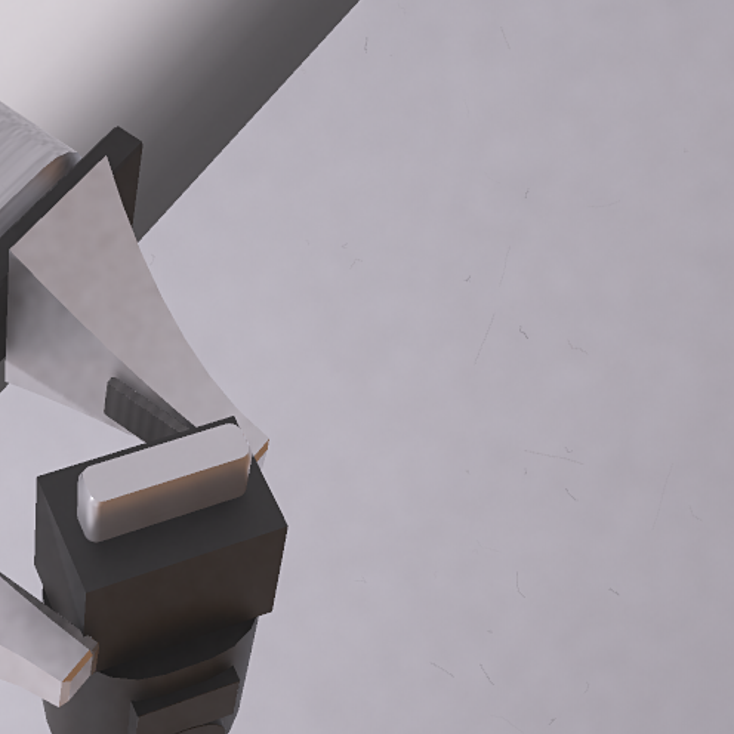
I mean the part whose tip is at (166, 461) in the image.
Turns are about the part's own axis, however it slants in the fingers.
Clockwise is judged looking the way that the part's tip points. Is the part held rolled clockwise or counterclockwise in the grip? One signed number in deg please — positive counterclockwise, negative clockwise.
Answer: 32
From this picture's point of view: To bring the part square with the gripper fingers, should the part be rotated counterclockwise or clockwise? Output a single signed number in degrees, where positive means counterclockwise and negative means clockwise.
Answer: 32
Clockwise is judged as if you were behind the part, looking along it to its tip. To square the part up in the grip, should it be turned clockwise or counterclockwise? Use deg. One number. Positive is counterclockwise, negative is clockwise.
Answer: -32
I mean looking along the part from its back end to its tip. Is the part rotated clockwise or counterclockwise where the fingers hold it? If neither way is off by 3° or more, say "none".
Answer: counterclockwise
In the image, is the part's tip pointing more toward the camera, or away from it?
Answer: toward
